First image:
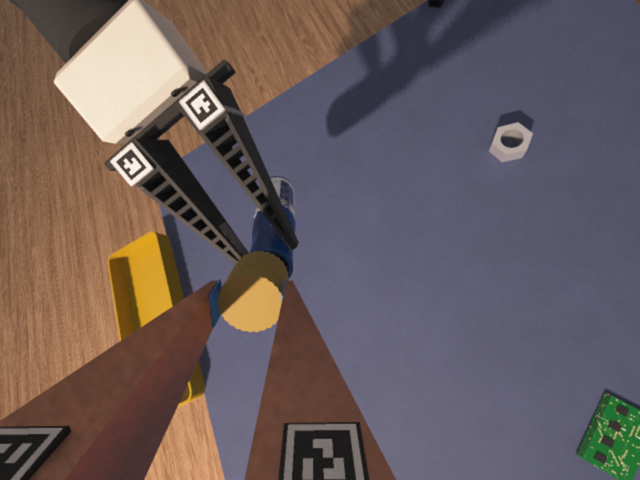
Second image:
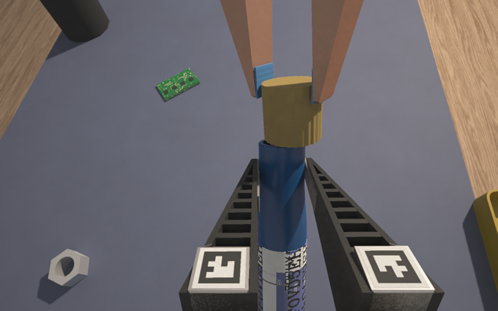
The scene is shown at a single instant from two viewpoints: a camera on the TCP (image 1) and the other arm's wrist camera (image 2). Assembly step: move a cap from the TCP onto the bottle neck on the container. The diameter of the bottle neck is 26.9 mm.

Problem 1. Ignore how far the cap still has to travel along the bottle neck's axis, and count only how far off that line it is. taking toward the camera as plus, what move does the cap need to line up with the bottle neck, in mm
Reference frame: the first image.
+3.7 mm
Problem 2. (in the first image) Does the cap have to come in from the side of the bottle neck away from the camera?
Yes
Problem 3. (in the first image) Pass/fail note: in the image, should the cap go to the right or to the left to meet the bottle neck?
To the right
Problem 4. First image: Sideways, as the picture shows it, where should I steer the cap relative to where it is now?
Further right
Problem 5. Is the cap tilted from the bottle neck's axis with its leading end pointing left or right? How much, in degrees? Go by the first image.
Right, 5°
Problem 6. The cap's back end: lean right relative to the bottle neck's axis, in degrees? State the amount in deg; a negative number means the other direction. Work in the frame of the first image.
-5
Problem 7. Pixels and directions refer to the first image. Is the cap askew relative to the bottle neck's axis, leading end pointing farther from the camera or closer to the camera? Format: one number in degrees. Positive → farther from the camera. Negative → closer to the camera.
9
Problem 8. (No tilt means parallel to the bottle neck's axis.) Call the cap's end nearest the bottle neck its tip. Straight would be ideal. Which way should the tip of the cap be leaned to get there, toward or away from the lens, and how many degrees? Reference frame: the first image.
Toward the lens, 9°
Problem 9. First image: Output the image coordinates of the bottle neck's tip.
(270, 269)
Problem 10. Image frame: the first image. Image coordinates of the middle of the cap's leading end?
(260, 276)
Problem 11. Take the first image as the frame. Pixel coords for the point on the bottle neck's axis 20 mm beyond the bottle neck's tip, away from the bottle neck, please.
(268, 290)
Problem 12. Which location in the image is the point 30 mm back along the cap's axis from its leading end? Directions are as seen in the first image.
(251, 303)
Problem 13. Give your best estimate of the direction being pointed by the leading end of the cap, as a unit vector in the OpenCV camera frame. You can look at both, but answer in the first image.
[-0.02, -0.32, 0.95]
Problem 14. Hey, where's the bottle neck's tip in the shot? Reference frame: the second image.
(281, 141)
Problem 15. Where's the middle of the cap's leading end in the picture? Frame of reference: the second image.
(292, 136)
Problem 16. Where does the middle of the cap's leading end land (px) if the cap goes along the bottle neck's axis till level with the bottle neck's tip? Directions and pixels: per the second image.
(292, 142)
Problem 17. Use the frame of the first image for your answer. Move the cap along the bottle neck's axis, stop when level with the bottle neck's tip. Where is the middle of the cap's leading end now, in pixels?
(261, 273)
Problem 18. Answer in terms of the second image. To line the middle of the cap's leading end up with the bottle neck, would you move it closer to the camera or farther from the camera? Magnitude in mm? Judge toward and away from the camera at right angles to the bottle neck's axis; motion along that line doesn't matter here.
Farther, 0.2 mm
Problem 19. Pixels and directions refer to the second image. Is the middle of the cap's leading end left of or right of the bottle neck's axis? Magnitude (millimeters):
Right, 6.1 mm
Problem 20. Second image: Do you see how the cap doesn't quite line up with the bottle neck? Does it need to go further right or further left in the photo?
It needs to go further left.
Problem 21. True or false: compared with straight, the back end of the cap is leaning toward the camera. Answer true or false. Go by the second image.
true
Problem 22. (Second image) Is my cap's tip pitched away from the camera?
Yes.
